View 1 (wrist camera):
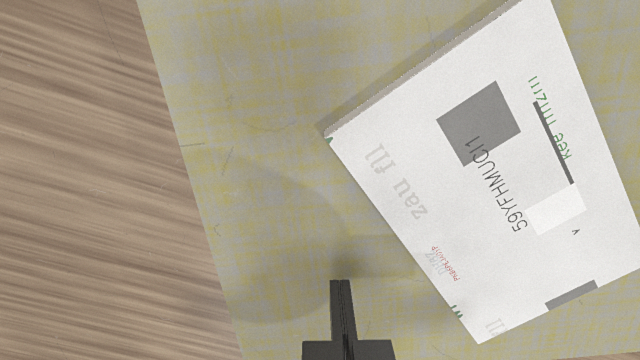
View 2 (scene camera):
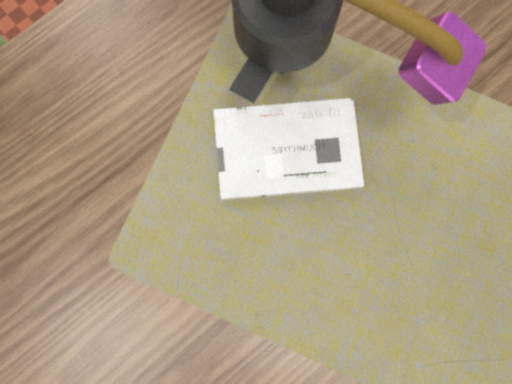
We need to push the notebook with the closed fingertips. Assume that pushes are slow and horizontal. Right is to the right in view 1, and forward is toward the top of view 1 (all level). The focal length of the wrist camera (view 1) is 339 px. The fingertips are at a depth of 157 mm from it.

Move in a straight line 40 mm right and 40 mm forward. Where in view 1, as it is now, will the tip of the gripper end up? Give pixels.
[437, 216]

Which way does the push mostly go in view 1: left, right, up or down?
right

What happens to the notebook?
It slides, and turns clockwise by about 10° (seen from above).

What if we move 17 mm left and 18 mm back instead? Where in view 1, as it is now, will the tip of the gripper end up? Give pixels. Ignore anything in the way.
[302, 321]

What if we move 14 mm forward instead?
[339, 268]
